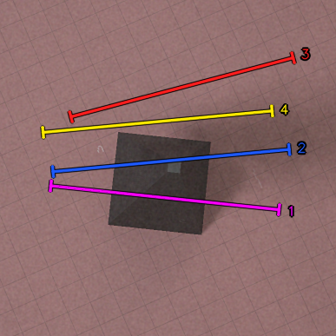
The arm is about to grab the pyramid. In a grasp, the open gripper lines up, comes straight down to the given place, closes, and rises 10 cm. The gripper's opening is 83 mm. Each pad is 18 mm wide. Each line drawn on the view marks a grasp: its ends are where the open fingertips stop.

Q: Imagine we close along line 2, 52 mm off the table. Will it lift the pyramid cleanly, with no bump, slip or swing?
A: Yes.
